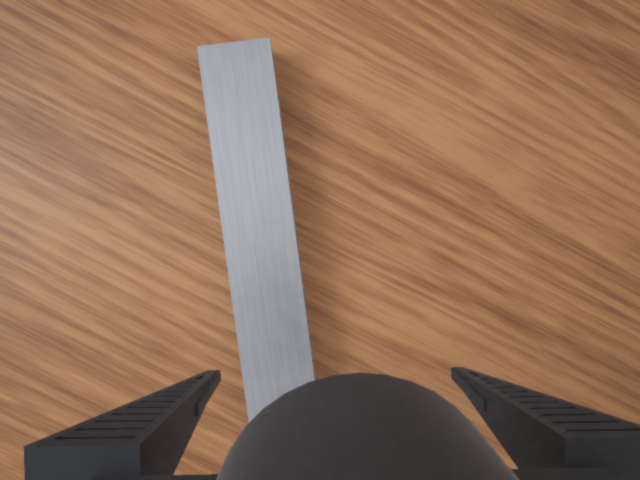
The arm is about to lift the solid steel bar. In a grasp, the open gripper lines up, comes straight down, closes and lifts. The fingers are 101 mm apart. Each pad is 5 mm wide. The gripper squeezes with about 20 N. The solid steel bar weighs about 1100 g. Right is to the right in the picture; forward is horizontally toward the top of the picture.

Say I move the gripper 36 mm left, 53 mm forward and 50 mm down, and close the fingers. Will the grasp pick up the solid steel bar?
Yes.
